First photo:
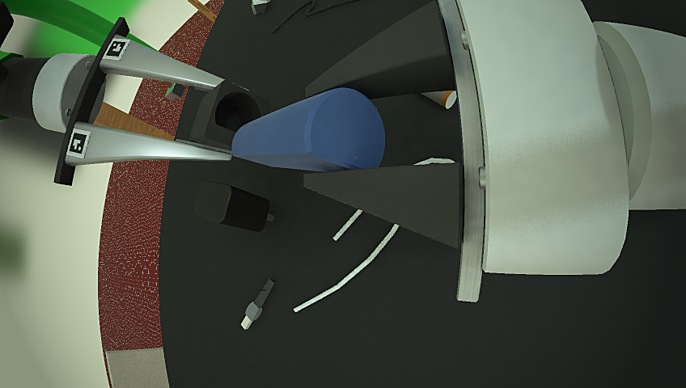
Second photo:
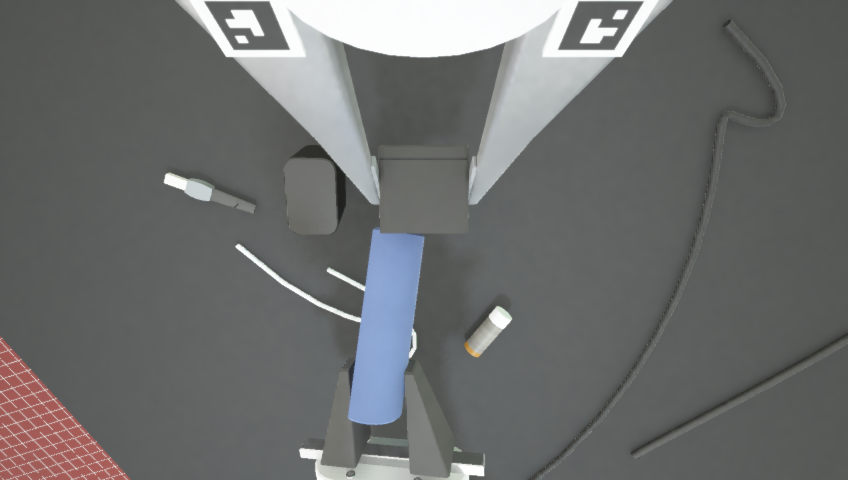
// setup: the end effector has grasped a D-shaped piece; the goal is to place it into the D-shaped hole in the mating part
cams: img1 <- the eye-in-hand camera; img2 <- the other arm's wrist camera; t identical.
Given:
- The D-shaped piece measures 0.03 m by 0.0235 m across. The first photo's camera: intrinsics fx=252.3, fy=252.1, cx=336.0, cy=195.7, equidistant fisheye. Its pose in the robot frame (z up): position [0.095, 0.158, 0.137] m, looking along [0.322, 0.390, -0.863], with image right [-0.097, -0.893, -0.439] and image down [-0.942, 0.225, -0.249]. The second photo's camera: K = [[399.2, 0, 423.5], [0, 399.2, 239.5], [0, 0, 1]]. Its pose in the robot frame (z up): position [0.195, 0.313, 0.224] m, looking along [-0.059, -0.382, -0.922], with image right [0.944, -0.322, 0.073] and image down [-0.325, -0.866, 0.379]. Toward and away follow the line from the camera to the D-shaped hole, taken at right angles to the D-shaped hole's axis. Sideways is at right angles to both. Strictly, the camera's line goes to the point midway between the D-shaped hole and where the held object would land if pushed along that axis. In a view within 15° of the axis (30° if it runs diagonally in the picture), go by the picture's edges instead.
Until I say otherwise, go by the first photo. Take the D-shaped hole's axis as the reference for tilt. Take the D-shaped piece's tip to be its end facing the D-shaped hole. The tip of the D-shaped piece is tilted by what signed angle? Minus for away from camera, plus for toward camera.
-13°
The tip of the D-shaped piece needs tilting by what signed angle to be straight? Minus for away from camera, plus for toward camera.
+13°
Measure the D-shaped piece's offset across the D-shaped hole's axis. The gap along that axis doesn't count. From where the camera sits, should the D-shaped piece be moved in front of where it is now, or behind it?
in front
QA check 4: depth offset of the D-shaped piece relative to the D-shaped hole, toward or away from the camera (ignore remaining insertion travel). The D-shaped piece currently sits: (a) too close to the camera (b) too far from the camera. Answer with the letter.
b
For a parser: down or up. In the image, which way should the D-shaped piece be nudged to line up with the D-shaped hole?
up
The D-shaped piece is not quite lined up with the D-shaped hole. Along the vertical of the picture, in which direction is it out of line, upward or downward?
Downward
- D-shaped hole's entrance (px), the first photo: (240, 117)
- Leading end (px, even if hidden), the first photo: (256, 147)
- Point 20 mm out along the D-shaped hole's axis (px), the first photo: (257, 109)
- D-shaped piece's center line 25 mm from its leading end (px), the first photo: (271, 145)
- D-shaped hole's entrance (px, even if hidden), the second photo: (424, 227)
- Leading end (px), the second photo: (394, 230)
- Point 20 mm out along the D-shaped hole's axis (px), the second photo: (424, 271)
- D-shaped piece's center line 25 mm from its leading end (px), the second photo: (387, 282)
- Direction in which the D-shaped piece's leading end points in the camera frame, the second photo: [0.13, -0.99, 0.03]
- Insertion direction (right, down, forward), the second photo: [0.00, -0.99, -0.16]
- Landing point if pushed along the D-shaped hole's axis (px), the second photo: (393, 223)
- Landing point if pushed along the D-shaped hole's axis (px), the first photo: (253, 147)
